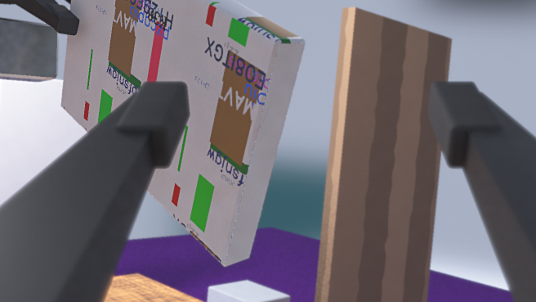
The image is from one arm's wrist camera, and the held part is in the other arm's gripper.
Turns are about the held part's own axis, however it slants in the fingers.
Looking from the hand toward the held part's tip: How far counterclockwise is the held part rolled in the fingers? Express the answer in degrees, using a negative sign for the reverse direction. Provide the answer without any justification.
-6.9
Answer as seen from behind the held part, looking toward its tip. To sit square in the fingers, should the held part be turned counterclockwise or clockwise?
counterclockwise
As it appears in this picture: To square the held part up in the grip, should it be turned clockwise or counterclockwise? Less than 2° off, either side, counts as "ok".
clockwise
